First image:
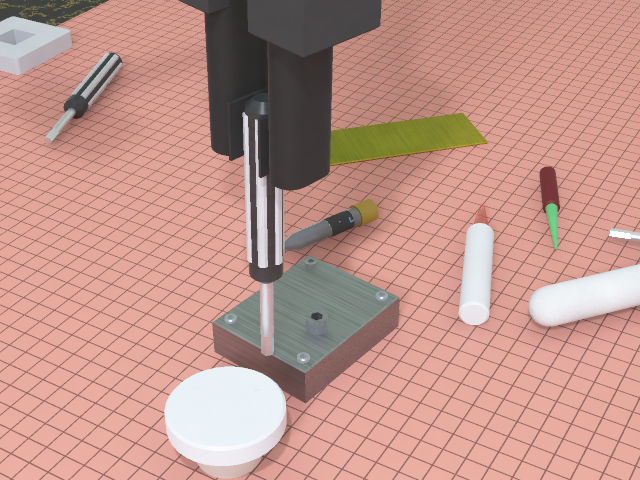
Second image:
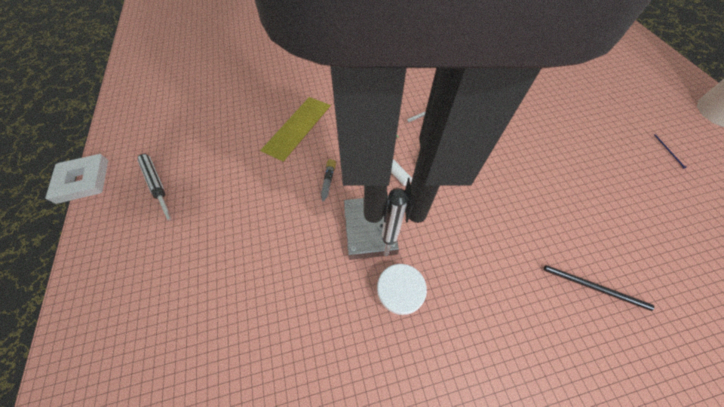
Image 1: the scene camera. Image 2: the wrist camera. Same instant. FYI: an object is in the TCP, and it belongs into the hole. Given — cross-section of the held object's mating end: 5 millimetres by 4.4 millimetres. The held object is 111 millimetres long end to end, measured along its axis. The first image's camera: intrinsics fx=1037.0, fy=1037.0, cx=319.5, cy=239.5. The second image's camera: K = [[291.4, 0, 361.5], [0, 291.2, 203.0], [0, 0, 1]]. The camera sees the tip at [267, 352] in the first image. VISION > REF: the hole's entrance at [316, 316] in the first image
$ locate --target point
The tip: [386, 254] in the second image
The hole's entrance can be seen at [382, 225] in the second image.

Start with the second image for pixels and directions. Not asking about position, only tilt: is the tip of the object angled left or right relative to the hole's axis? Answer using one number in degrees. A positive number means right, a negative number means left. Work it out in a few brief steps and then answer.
Tip at [386, 254]
50 mm back along its center line: [390, 232]
If it were straight, that would be at [388, 232]
The difference has a component of 1.9 px right
At about 1.25 px/mm, that's 1.9 / 1.25 = 1.5 mm
Its back end leans asin(1.5 / 50) = 2° that way, so its tip points left
Answer: -2
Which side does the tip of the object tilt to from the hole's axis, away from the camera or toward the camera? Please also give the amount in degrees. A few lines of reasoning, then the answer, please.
If it were straight, the object would be seen about 20° from end-on
It's seen about 20° from end-on
Its back end leans 20 - 20 = 0°
Answer: 0°
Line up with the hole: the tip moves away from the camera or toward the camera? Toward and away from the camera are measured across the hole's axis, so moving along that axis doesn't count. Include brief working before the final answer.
The second image: tip at [386, 254], hole at [382, 225]
The first image: tip at [267, 352], hole at [316, 316]
Let g be the gap along the axis, d the offset away from the second image's camera, and s the offset to the right in the second image
s ≈ 6.4 mm
In the second image it looks -26.4 mm out along the axis: 0.42 g + 0.91 d - 0.02 s = -26.4
In the first image it looks -13.9 mm out along the axis: 0.79 g + 0.37 d - 0.49 s = -13.9
Solving: g = -0.1 mm, d = -28.8 mm
Answer: Away
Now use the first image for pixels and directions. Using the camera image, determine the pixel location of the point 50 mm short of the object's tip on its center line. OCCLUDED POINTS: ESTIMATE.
[265, 248]
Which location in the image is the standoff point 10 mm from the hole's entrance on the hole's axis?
[316, 296]
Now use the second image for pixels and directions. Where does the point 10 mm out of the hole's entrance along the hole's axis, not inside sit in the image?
[382, 221]
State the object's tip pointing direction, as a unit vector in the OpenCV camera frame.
[0.00, 0.49, 0.87]
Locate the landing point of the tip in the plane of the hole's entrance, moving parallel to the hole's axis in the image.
[386, 254]
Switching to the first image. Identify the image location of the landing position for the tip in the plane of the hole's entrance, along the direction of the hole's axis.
[267, 352]
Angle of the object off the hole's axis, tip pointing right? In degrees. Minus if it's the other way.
-1
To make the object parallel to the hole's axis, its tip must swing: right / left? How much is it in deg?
Right, 1°
